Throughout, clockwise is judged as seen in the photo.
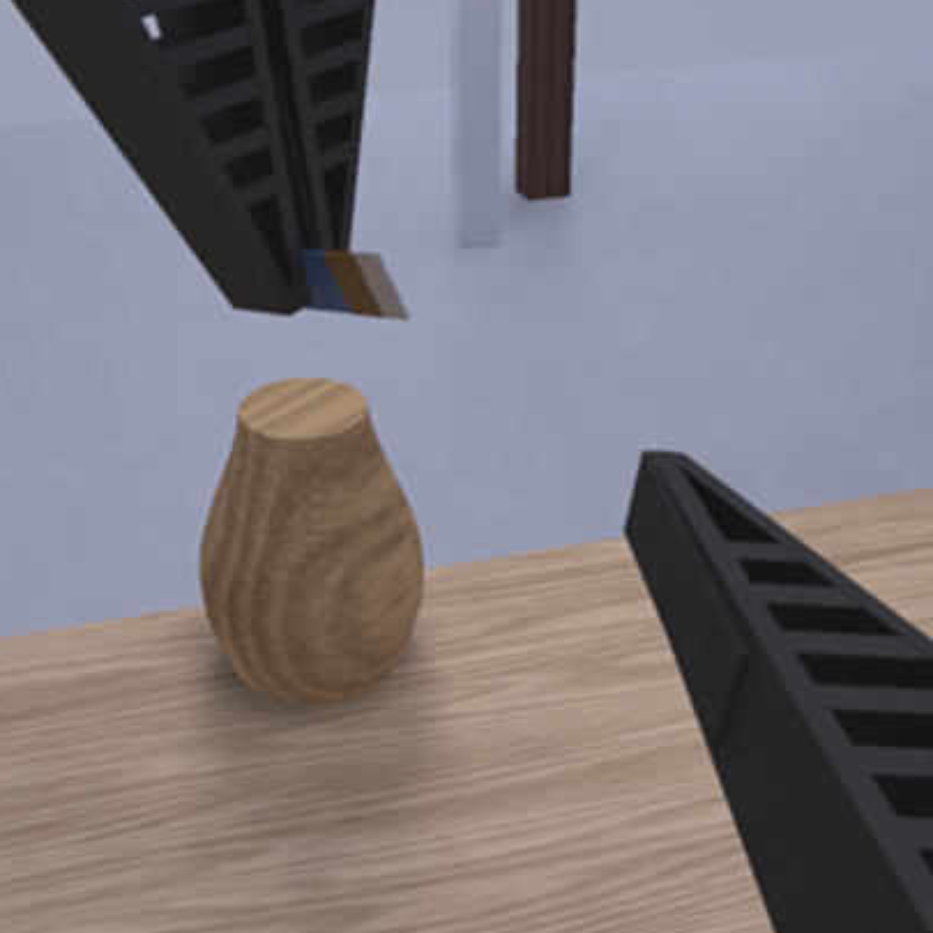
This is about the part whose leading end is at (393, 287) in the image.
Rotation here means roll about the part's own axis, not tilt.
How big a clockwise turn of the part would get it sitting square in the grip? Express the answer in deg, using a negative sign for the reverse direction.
17

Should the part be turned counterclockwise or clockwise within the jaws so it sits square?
clockwise
